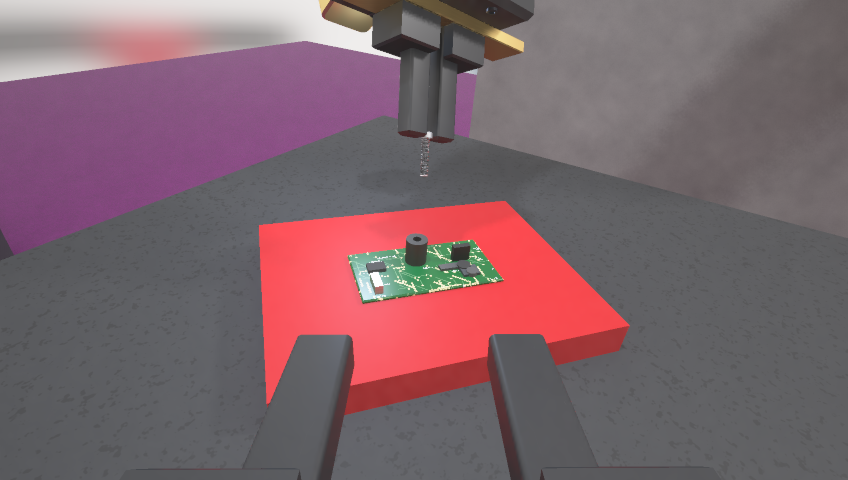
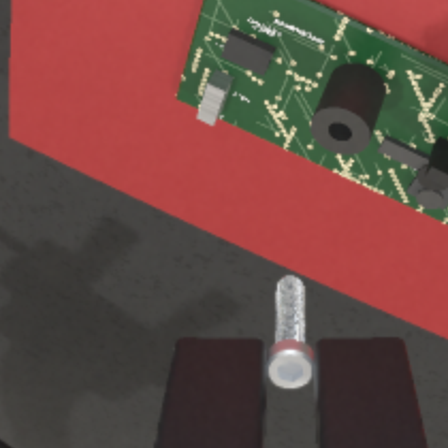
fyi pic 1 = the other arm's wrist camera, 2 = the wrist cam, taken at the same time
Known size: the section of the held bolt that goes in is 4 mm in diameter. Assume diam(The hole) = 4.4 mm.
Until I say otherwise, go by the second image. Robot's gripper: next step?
Swing the held bolt's back end 11° left and 27° to the far side, pivoting on its tip. Move the held bolt 1 mm left and 1 mm to the far side. Then push it straight in.
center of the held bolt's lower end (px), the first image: [423, 176]
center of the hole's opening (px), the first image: [417, 239]
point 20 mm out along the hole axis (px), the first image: [419, 204]
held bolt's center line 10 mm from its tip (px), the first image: [424, 154]
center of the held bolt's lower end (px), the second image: [290, 286]
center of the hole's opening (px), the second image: [339, 131]
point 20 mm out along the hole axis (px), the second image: [308, 213]
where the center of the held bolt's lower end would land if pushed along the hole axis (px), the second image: [348, 132]
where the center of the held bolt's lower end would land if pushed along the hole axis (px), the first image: [419, 237]
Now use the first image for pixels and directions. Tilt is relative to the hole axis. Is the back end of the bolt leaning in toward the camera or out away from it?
away
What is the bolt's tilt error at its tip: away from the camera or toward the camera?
The tip is off by 29° toward the camera.
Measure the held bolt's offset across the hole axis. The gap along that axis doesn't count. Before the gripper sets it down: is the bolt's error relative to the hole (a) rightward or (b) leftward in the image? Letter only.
a
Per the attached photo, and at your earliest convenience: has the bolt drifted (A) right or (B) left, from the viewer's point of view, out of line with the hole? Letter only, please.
A
